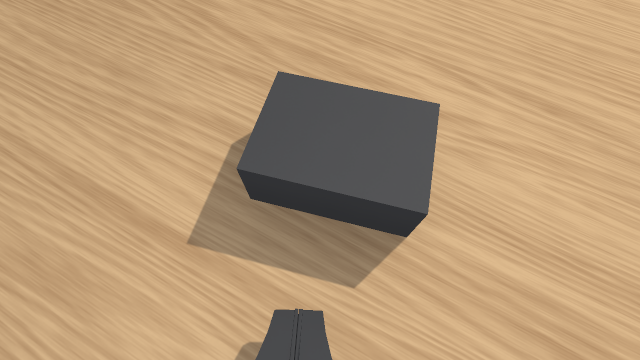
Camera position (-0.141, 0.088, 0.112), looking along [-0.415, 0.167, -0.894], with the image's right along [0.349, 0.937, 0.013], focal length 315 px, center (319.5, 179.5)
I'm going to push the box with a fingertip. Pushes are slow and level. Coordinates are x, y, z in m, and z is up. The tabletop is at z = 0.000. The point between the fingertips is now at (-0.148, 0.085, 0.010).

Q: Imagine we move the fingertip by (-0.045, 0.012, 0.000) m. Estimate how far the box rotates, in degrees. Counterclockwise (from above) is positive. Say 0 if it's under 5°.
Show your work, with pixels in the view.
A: The push goes from (298, 316) to (291, 177).
In the view, it goes mostly up.
The center of mass is at (341, 153).
The push's line passes left of the center of mass.
Pushing up, left of the center of mass, turns it clockwise.
Answer: -14
